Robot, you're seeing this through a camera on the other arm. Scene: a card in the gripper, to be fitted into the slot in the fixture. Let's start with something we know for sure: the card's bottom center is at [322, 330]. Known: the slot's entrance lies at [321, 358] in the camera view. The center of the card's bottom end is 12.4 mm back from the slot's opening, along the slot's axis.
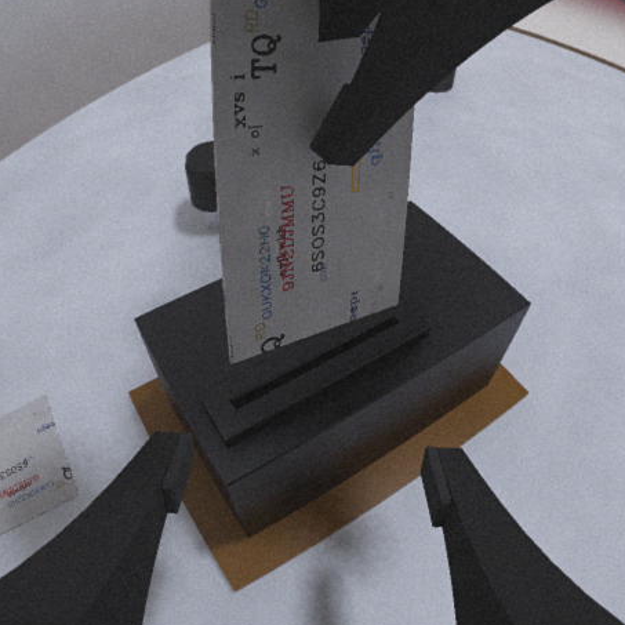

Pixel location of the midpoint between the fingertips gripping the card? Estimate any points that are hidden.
[309, 138]
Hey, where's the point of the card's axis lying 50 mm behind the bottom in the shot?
[326, 137]
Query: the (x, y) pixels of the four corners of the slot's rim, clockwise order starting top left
[231, 400], [394, 315], [399, 320], [236, 407]
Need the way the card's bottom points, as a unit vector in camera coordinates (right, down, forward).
[-0.02, 0.84, 0.54]
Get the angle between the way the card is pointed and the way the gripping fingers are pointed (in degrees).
29 degrees
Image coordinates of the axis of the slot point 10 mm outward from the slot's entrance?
[322, 336]
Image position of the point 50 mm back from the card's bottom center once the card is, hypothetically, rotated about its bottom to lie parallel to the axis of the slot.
[330, 166]
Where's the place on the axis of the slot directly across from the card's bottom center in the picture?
[322, 330]
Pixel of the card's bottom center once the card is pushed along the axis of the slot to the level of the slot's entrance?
[321, 358]
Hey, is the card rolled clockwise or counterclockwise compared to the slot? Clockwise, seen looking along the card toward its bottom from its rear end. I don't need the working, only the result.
counterclockwise
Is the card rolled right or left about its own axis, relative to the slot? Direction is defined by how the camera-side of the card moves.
right
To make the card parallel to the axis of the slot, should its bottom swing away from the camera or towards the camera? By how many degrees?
away, 21 degrees
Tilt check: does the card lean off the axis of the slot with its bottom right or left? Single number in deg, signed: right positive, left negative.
1
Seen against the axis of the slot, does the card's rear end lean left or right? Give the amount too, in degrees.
left, 1 degree
